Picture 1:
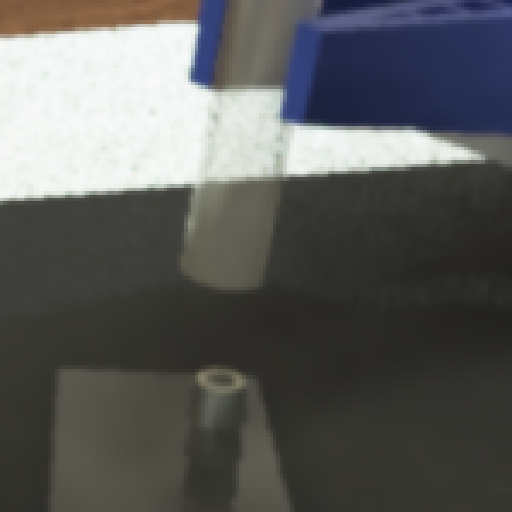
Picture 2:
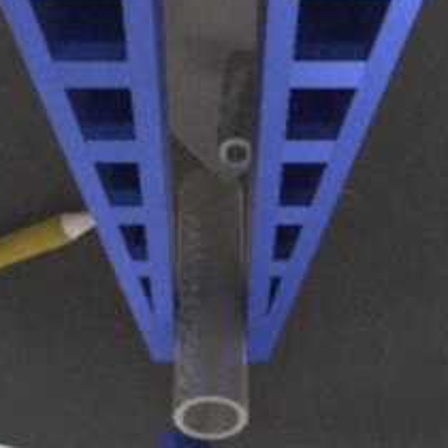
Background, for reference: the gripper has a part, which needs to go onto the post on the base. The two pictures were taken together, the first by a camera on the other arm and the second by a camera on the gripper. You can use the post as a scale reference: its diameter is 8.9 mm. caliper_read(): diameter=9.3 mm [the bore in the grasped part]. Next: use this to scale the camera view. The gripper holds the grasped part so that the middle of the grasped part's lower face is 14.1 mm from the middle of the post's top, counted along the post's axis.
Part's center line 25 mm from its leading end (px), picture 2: (210, 294)
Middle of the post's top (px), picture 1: (220, 379)
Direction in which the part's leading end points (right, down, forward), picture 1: [-0.20, 0.86, 0.47]
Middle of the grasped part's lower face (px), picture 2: (210, 192)
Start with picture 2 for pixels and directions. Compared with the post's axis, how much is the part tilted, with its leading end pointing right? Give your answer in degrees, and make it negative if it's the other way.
-4
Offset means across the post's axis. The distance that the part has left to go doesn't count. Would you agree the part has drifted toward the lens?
Yes
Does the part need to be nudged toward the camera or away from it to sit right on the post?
Away from it
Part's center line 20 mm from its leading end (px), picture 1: (247, 138)
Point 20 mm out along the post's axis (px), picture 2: (229, 229)
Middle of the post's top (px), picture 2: (236, 153)
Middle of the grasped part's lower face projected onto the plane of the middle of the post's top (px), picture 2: (216, 139)
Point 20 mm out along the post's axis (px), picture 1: (234, 248)
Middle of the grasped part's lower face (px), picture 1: (220, 275)
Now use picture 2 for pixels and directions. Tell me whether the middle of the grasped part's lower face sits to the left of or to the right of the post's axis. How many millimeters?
Left, 4.3 mm
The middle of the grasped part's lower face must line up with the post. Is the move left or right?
Right
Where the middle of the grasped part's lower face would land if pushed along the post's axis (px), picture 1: (211, 364)
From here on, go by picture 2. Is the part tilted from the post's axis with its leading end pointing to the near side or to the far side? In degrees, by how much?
Far side, 3°
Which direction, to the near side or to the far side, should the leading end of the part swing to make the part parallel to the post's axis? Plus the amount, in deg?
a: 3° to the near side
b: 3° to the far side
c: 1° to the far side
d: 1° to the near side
a
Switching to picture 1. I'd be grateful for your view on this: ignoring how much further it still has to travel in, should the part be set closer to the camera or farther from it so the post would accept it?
closer
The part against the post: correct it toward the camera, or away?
toward the camera
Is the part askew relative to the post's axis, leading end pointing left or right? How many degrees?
Left, 5°
